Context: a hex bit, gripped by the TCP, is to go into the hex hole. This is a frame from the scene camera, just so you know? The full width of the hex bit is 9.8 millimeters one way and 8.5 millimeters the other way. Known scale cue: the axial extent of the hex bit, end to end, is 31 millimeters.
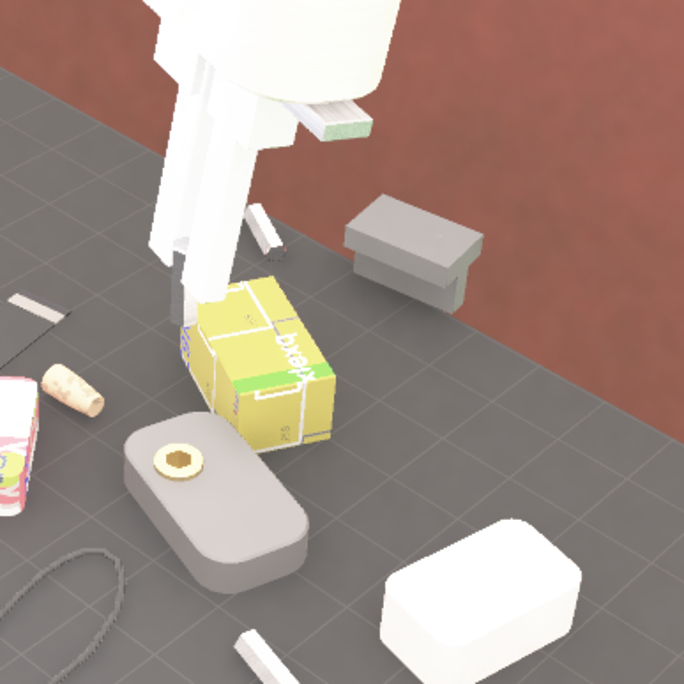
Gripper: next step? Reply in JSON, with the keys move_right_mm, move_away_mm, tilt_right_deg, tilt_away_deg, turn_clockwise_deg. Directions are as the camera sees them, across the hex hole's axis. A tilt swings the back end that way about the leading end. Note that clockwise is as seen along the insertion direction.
{"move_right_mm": 0.0, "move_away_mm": 0.0, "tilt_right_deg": 0, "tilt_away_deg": 0, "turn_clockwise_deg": 0}
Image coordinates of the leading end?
x=183, y=320
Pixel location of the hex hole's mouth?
x=178, y=459
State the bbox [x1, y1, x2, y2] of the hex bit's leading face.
[172, 312, 195, 327]
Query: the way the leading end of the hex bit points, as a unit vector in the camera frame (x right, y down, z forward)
[-0.03, 0.78, 0.62]
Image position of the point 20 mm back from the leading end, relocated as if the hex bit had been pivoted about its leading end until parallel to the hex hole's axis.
x=185, y=270
